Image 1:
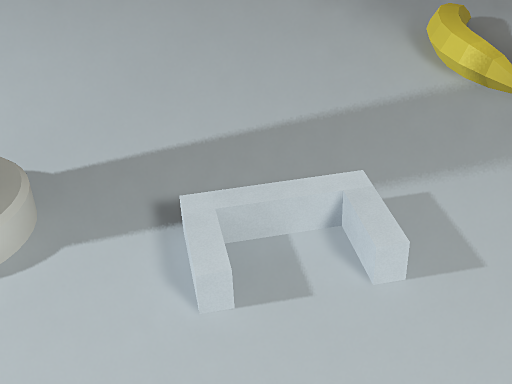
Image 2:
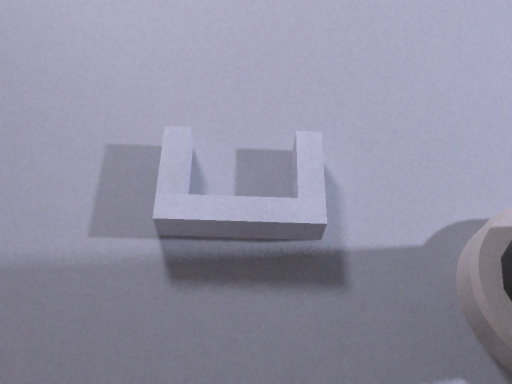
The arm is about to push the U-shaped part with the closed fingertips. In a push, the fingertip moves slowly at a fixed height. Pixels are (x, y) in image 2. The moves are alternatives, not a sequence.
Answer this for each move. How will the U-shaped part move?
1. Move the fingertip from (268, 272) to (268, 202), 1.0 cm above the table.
It slides, and turns counterclockwise by about 20° (seen from above).
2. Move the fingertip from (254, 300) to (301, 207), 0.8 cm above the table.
It slides, and turns counterclockwise by about 20° (seen from above).
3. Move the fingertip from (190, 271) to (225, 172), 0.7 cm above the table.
It slides, and turns clockwise by about 30° (seen from above).
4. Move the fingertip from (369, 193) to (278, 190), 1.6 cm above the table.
It slides along with almost no turn.
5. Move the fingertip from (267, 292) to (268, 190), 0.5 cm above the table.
It slides, and turns counterclockwise by about 30° (seen from above).
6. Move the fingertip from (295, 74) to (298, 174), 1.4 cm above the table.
It slides, and turns clockwise by about 25° (seen from above).
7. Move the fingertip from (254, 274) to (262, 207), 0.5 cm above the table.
It slides, and turns counterclockwise by about 20° (seen from above).
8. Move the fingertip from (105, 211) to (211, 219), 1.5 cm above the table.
It slides, and turns counterclockwise by about 20° (seen from above).
